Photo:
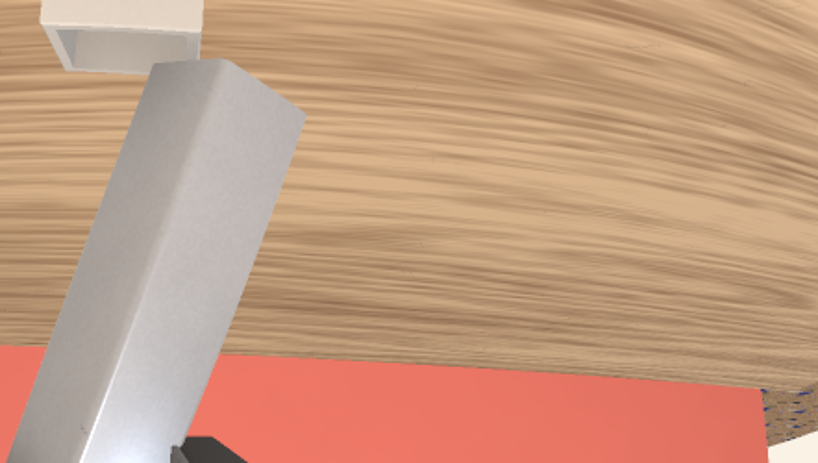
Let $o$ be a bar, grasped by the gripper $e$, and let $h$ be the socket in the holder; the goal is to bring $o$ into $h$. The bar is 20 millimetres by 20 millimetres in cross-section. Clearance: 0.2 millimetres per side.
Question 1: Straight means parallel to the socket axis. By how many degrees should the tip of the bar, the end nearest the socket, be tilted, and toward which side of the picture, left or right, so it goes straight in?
15° to the left

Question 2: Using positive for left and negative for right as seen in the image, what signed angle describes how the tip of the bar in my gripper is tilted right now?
-15°

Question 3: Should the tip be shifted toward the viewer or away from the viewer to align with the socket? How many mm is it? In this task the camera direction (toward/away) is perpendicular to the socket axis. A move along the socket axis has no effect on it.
away, 0.2 mm

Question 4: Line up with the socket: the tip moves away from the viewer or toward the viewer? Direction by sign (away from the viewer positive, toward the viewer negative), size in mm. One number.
0.2
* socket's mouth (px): (125, 52)
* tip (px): (229, 88)
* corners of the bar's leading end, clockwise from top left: (149, 63), (225, 58), (310, 116), (232, 112)
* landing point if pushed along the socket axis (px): (230, 61)
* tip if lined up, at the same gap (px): (123, 79)
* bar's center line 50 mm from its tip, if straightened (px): (203, 387)
